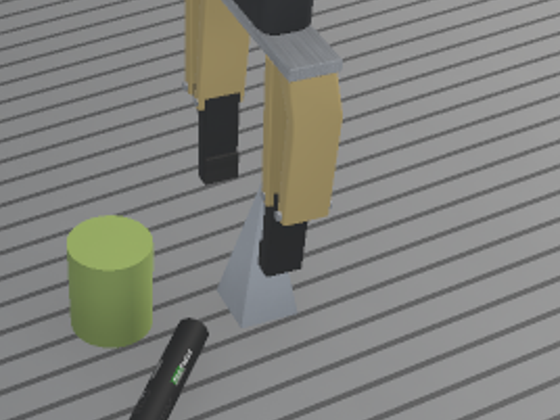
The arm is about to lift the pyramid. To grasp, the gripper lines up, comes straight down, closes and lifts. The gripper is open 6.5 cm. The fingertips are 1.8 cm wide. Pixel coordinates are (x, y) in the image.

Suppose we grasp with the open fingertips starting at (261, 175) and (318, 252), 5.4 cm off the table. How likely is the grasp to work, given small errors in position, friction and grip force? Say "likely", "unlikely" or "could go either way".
could go either way
